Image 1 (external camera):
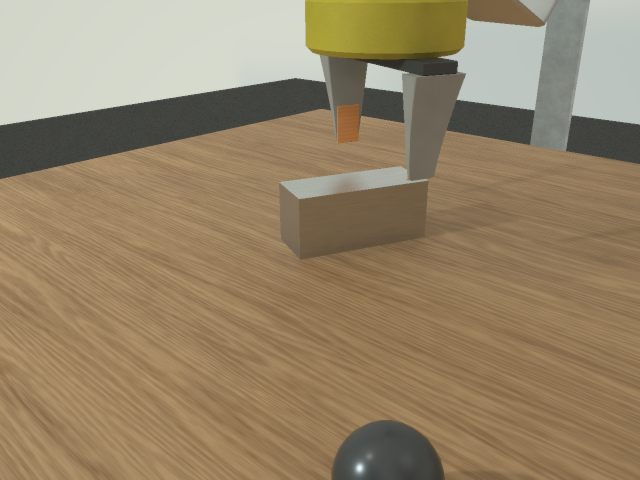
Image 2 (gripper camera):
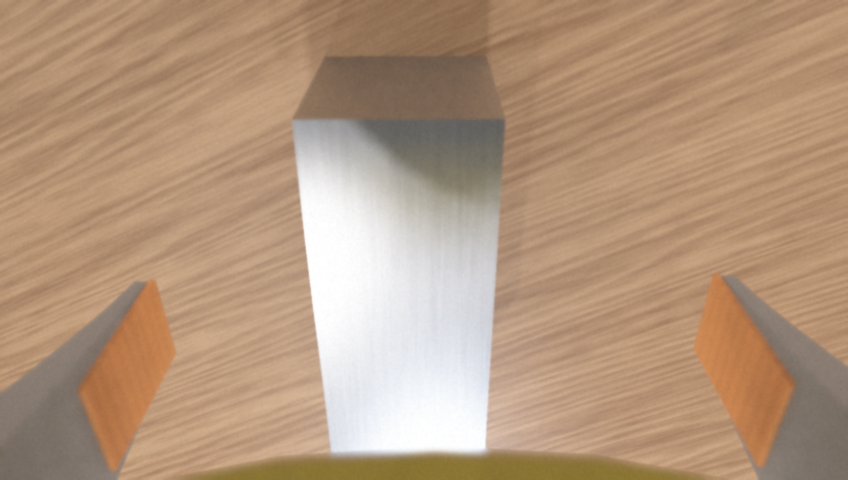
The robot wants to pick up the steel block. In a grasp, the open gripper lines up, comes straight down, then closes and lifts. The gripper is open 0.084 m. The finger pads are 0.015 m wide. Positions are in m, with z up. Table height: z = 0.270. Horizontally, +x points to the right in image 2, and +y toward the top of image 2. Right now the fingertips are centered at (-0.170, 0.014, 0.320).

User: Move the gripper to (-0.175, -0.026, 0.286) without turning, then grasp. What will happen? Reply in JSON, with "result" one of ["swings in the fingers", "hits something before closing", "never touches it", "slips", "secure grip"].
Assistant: {"result": "secure grip"}

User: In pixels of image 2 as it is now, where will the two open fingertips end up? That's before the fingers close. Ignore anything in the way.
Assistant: (234, 360) and (589, 357)

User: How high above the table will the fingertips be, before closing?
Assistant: 0.016 m

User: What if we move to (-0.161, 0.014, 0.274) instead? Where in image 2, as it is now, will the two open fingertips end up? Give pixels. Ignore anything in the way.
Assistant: (283, 187) and (666, 182)

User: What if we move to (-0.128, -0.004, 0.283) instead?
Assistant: (430, 279) and (811, 275)

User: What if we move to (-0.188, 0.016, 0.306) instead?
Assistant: (90, 259) and (568, 253)
